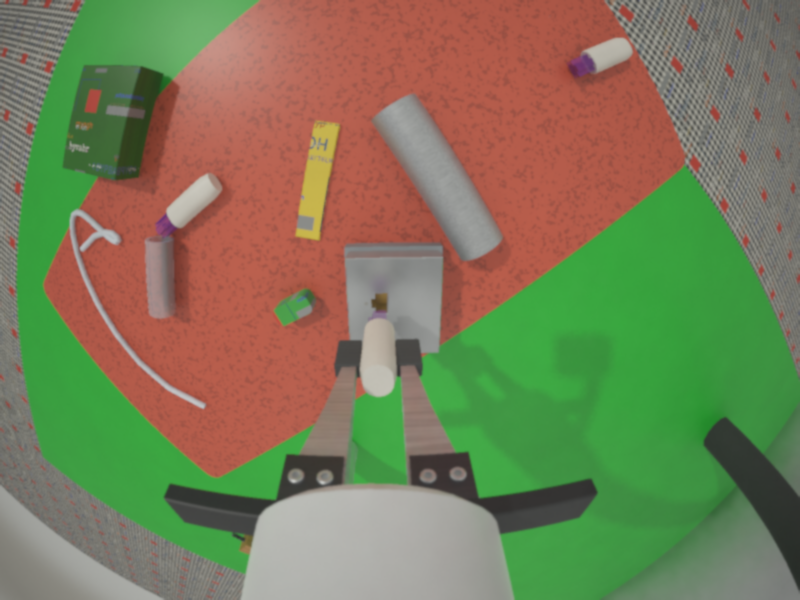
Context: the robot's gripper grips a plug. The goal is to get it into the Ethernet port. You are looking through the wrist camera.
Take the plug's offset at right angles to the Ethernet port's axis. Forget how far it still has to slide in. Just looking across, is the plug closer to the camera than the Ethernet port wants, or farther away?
farther away
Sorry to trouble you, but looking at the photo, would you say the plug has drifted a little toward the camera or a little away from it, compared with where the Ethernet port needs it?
away
